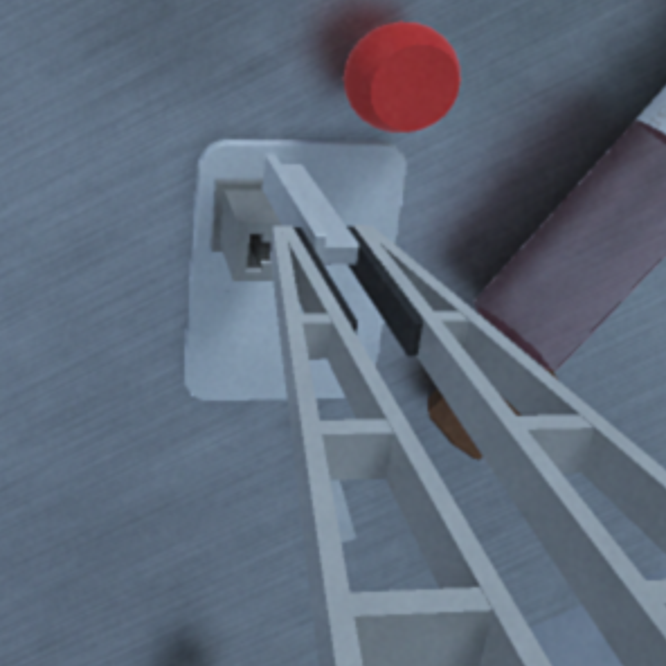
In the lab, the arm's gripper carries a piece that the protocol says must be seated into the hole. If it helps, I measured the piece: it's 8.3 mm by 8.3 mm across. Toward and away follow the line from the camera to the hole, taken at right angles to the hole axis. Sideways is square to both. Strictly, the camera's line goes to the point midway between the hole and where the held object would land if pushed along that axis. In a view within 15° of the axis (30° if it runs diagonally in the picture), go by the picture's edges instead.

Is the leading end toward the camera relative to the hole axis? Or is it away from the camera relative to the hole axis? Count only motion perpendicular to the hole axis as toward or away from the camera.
Toward

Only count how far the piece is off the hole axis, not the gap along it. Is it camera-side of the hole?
Yes.
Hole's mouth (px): (267, 252)
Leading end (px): (281, 171)
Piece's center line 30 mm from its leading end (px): (323, 236)
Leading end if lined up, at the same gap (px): (274, 265)
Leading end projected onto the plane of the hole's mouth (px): (274, 160)
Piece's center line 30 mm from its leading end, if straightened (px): (323, 237)
